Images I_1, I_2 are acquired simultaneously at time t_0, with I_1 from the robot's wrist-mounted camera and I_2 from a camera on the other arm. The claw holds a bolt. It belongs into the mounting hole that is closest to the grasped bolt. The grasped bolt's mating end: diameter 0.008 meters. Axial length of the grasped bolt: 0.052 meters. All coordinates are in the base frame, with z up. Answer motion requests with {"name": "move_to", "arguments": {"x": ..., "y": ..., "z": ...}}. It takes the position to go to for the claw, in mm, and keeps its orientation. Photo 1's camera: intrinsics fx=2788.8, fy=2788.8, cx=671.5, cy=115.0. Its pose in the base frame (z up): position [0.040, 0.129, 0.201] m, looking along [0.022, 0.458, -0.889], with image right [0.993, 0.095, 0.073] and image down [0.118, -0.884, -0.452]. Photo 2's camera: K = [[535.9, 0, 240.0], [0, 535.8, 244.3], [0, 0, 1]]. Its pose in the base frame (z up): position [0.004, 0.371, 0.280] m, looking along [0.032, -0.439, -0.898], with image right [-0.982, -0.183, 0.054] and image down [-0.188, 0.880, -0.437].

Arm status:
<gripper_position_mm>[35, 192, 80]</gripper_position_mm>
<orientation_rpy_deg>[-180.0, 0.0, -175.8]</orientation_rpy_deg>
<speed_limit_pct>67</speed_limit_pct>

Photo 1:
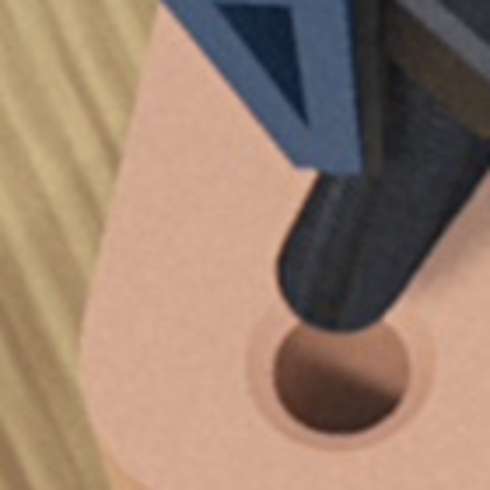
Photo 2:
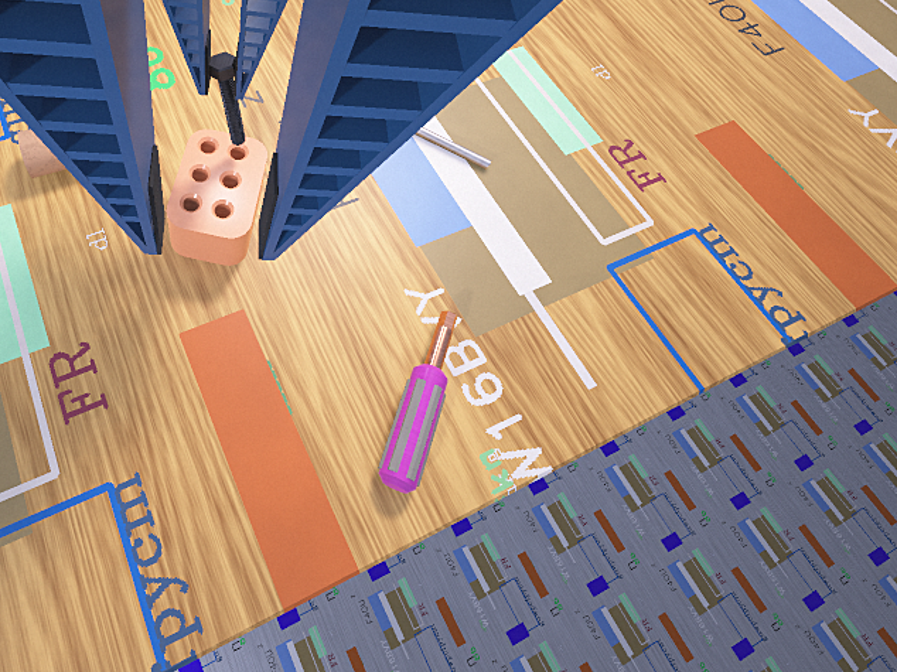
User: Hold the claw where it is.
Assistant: {"name": "move_to", "arguments": {"x": 35, "y": 192, "z": 80}}
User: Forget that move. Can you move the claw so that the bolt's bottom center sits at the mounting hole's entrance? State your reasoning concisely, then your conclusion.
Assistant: Now at [35, 192, 80]
Move by [0, -1, -12]
x: 35 + 0 = 35
y: 192 - 1 = 191
z: 80 - 12 = 68
Final answer: {"name": "move_to", "arguments": {"x": 35, "y": 191, "z": 68}}
